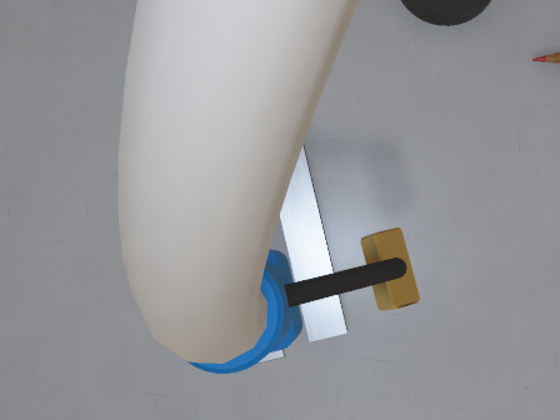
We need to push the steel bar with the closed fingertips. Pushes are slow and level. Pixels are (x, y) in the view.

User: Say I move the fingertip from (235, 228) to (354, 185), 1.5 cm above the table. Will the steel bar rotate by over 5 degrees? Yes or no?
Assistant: Yes

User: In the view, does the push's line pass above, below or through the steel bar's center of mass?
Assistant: Above it

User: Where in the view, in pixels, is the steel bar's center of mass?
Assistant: (305, 235)

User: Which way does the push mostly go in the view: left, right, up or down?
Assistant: right
